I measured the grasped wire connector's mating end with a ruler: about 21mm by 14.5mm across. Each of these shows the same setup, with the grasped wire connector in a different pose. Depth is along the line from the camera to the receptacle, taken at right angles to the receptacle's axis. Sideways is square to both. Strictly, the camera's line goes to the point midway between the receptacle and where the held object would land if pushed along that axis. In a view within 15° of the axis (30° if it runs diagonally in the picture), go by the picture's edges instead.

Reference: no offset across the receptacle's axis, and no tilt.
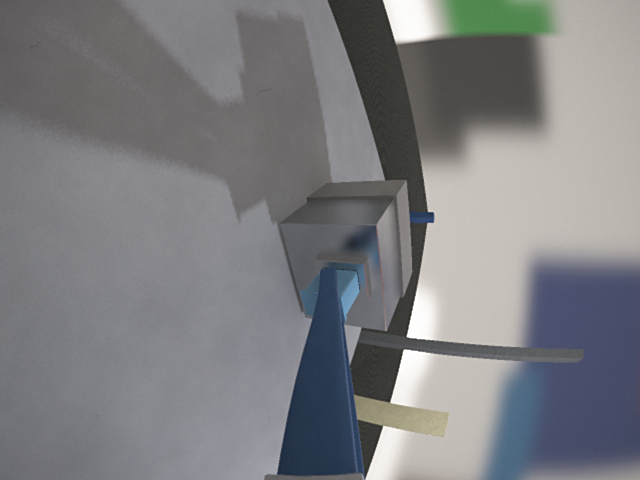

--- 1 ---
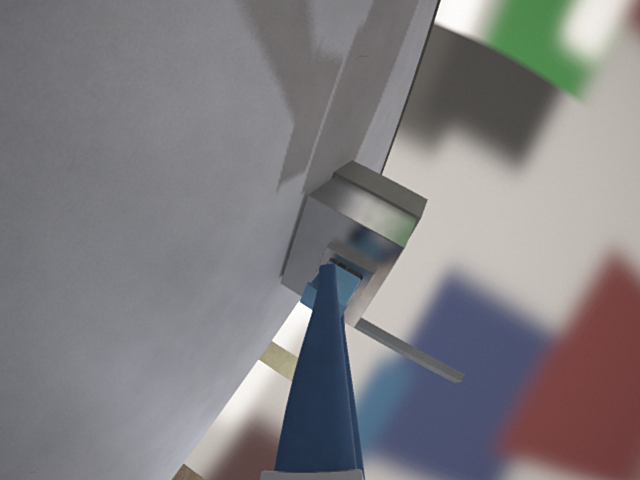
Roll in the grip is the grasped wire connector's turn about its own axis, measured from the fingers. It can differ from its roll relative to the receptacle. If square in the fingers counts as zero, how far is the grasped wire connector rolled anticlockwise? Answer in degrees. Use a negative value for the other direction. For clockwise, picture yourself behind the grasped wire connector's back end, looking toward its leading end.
-30

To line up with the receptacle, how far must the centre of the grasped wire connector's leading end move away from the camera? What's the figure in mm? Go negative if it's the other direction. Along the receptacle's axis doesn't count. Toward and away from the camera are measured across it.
-0.1
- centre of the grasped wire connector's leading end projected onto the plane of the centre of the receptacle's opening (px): (342, 275)

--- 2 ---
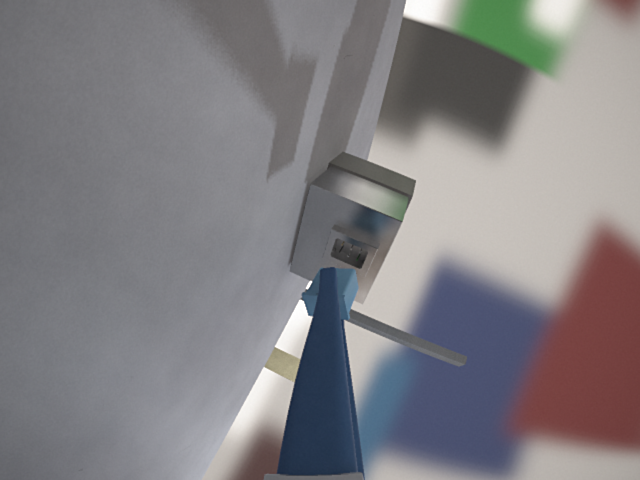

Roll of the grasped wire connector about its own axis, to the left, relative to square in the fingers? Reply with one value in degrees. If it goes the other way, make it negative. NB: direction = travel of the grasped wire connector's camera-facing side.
0

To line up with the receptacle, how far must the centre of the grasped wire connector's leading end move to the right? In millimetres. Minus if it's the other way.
-1.7

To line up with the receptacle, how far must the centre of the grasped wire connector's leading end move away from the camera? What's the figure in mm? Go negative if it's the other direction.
-1.2
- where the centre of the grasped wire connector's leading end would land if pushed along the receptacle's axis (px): (350, 256)

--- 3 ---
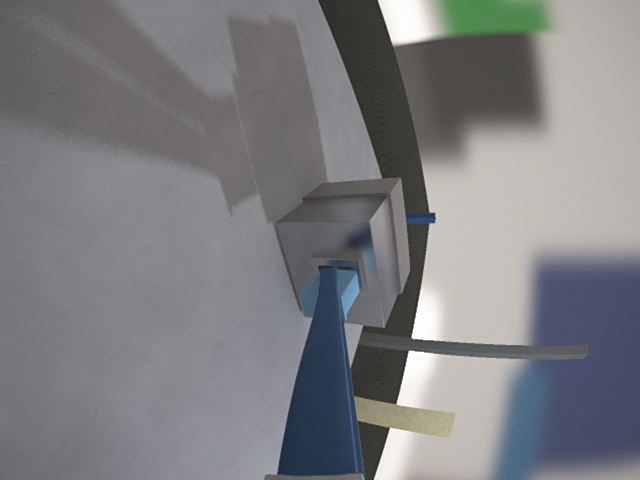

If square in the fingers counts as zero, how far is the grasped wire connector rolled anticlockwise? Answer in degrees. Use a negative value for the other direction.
0

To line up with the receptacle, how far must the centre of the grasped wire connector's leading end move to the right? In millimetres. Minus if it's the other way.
-2.7
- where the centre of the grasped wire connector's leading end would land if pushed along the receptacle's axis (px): (341, 279)

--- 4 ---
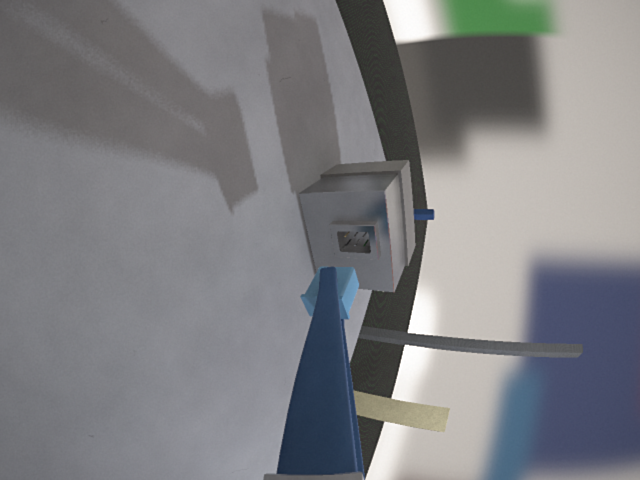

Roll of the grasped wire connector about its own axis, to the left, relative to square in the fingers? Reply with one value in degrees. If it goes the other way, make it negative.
3

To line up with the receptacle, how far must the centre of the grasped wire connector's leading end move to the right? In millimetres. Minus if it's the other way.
-4.8

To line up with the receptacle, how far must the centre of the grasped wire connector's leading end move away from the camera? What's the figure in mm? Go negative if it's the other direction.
-3.1
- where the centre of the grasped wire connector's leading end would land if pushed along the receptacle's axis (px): (357, 250)

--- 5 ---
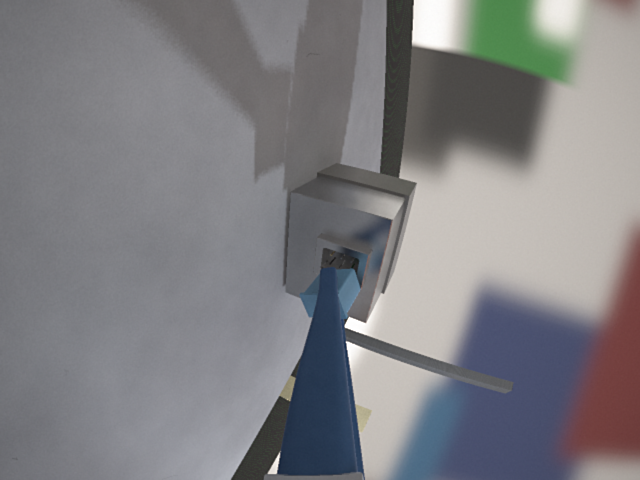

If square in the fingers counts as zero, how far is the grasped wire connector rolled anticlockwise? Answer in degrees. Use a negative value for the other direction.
9

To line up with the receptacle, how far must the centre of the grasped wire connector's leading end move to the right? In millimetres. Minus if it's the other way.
-5.9

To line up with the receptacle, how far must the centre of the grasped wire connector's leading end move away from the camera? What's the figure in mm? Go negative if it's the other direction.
-6.9
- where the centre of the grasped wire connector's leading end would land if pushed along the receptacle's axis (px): (342, 278)

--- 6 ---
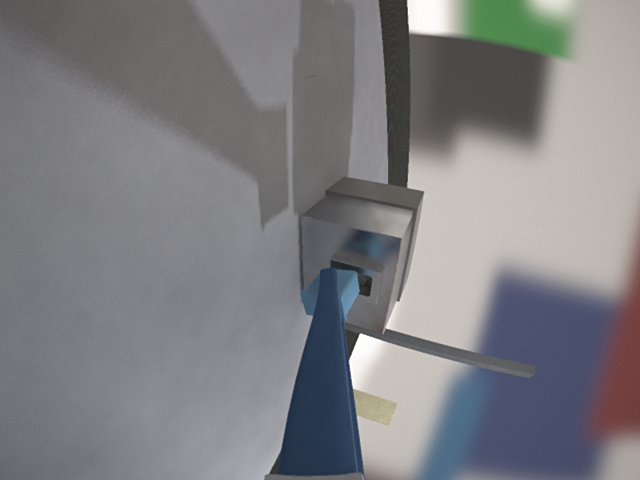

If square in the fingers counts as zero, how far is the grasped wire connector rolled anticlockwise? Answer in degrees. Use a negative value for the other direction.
0

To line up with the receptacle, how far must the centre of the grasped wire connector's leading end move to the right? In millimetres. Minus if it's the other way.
6.7

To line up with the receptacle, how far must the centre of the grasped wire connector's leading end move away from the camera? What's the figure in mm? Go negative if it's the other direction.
0.7
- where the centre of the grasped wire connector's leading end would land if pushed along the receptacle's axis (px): (344, 275)

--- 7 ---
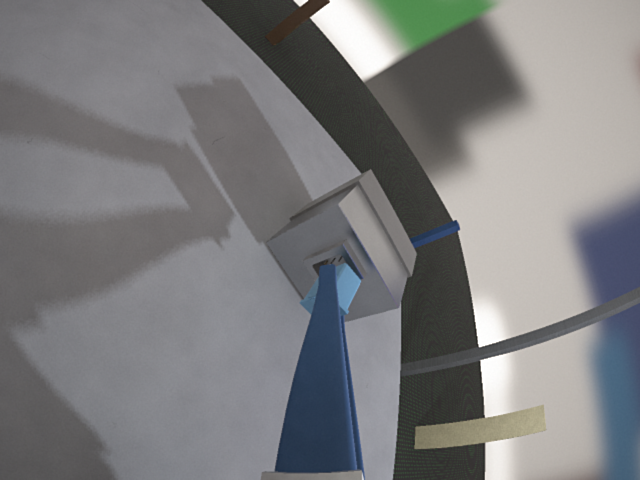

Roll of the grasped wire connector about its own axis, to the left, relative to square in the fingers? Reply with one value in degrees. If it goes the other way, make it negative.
28

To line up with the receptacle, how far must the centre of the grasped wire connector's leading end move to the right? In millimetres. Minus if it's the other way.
-6.1

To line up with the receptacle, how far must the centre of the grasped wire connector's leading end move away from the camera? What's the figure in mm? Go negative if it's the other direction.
3.4
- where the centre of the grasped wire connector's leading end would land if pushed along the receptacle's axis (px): (343, 271)
